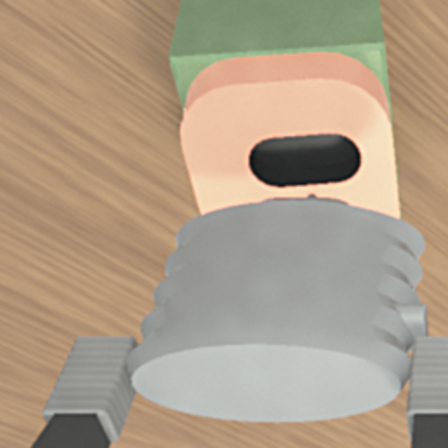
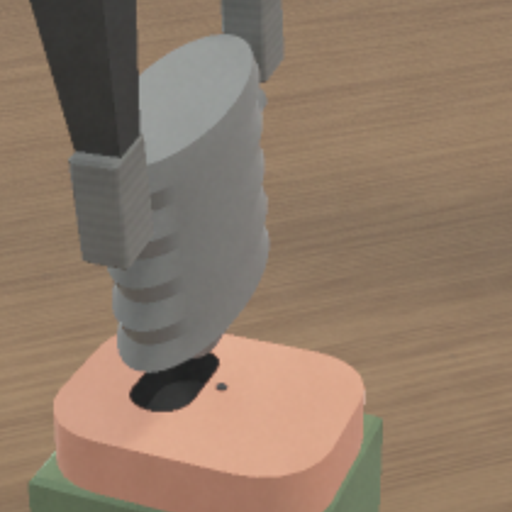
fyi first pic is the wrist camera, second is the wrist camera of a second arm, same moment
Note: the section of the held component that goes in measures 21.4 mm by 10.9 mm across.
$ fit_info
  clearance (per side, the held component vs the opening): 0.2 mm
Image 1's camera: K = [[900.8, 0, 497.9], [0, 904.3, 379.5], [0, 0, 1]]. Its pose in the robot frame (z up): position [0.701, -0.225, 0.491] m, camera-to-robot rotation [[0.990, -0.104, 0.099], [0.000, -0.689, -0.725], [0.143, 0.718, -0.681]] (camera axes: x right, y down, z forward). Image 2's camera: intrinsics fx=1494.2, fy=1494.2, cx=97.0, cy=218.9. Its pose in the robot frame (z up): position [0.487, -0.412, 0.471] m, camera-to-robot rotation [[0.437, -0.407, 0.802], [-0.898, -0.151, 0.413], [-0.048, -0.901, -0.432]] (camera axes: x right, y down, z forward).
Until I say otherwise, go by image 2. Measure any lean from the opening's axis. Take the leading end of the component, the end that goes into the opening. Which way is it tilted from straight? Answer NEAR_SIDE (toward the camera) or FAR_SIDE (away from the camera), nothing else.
FAR_SIDE
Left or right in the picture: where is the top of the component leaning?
Left
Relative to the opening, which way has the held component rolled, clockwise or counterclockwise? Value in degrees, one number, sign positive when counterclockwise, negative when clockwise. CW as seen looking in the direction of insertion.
0
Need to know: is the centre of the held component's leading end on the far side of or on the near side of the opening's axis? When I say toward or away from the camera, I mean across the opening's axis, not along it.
Near side
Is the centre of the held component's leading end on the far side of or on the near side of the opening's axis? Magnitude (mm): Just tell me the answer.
Near side, 2.5 mm
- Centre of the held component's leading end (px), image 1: (306, 220)
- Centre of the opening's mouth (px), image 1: (305, 161)
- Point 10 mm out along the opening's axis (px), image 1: (305, 190)
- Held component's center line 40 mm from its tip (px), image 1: (269, 374)
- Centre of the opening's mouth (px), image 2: (175, 378)
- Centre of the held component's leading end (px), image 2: (198, 321)
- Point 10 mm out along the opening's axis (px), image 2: (173, 327)
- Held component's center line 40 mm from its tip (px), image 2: (179, 110)
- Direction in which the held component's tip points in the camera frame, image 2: [0.11, 0.83, 0.54]
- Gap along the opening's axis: 12.5 mm
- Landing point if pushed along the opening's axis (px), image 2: (200, 385)
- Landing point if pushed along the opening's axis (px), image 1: (306, 182)
